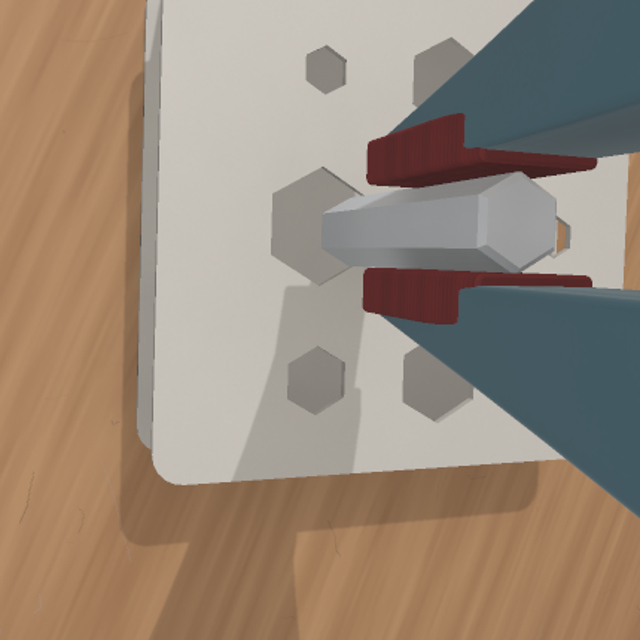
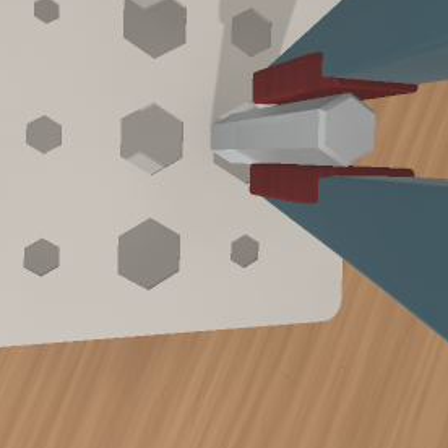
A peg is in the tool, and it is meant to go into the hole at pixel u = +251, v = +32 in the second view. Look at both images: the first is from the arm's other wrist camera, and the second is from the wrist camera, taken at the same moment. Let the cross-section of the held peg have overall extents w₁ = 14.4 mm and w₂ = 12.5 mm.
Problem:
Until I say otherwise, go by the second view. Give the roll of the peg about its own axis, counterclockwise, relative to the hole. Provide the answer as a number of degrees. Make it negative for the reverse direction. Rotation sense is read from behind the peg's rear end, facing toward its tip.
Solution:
0

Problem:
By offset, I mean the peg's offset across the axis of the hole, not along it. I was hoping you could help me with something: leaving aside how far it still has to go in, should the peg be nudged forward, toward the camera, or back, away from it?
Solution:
back

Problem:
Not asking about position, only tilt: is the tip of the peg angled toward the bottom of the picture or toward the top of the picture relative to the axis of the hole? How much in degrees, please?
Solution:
0 degrees
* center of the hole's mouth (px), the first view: (316, 380)
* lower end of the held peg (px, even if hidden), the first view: (347, 232)
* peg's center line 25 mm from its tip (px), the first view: (400, 229)
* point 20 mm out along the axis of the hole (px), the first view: (353, 398)
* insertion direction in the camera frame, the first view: [-0.32, -0.04, 0.95]
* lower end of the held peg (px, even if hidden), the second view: (230, 138)
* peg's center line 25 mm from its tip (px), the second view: (266, 135)
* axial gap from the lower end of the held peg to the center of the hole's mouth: 0.2 mm
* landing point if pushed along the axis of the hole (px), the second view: (229, 138)
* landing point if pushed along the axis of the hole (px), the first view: (347, 232)
